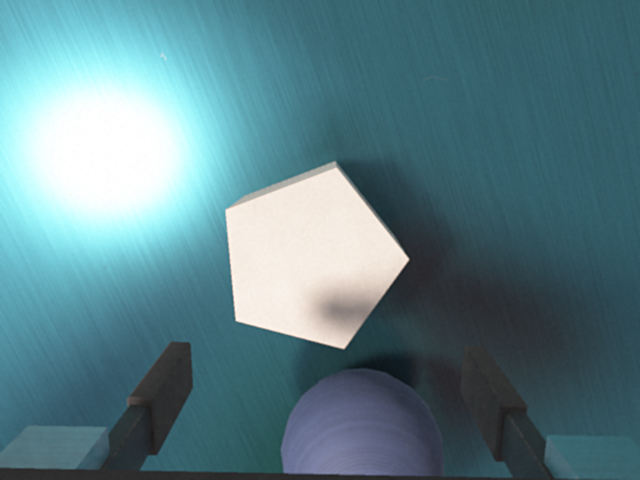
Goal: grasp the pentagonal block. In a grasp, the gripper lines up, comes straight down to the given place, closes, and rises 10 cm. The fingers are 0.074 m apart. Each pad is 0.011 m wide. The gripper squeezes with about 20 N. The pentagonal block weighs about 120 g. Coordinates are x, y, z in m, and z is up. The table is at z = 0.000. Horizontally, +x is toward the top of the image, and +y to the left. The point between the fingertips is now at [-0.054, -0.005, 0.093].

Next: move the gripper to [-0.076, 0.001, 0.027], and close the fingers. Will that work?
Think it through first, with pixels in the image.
Open fingertips: [225, 338] and [399, 340]
Their height above the table: 0.027 m
Way in: clear.
The fingers overlap it by 0.013 m from their tips.
They meet a corner or a slope.
That's too steep for friction to hold.
Answer: No

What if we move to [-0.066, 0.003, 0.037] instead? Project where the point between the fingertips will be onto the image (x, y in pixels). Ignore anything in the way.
[306, 324]

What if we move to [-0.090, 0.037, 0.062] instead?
[208, 415]

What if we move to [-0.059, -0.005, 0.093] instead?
[326, 382]

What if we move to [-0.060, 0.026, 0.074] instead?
[227, 353]
